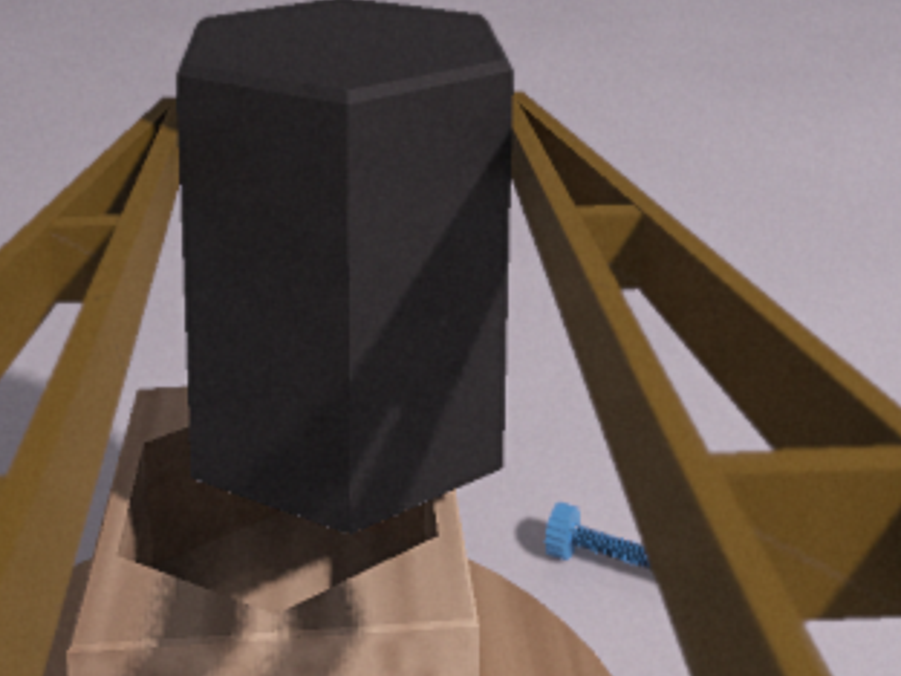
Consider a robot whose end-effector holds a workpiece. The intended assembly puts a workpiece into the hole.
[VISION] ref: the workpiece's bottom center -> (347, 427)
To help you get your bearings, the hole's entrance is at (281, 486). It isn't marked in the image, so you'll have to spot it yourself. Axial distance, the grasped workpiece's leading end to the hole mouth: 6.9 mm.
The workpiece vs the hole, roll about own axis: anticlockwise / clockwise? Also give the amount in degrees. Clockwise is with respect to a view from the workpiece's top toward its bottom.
0°
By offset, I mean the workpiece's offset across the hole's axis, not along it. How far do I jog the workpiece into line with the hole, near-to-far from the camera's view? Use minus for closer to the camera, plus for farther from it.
+1.1 mm
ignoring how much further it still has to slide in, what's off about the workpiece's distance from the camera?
it's too close
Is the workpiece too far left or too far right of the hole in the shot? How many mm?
Right, 6.9 mm
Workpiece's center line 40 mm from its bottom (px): (344, 46)
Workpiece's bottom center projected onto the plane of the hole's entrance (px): (349, 488)
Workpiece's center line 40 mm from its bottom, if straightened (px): (333, 46)
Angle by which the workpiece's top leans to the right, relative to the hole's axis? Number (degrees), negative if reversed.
+1
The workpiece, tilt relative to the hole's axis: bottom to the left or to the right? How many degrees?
Left, 1°
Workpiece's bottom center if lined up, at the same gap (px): (278, 426)
